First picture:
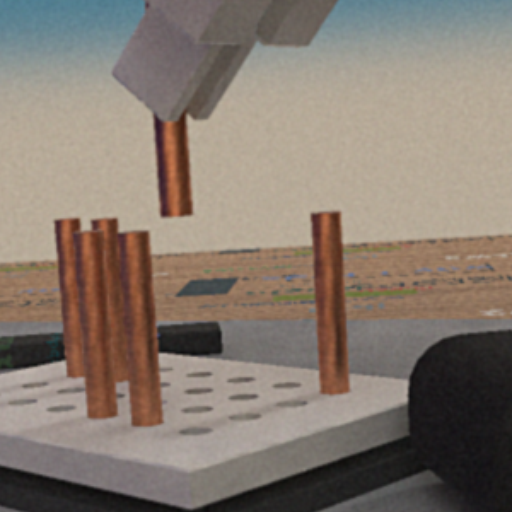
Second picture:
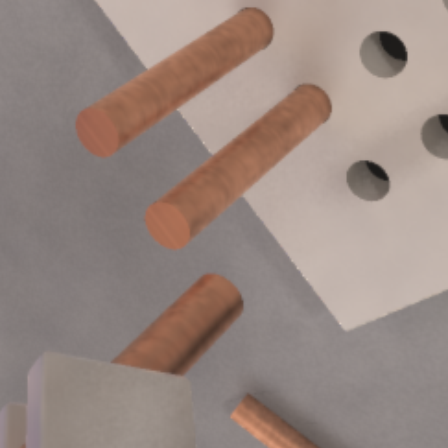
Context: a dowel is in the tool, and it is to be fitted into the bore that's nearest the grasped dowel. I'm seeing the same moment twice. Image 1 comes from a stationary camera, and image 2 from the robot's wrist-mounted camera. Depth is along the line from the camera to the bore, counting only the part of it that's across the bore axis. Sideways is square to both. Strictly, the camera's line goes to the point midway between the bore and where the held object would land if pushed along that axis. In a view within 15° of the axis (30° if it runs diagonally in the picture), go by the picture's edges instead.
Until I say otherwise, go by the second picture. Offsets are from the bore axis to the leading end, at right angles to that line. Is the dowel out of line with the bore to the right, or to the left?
left
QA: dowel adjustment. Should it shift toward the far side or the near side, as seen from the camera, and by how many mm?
Far side, 3.1 mm
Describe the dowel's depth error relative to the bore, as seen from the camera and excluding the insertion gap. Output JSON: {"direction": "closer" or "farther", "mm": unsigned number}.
{"direction": "closer", "mm": 3.1}
